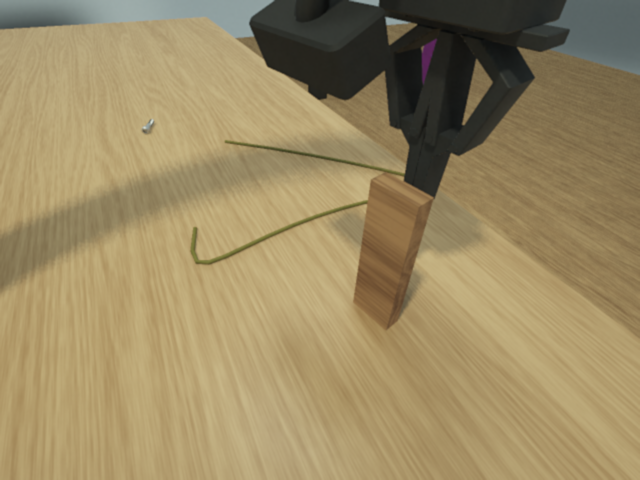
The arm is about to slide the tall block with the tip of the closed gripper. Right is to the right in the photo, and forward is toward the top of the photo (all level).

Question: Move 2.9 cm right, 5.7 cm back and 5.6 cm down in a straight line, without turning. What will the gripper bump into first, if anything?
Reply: Nothing
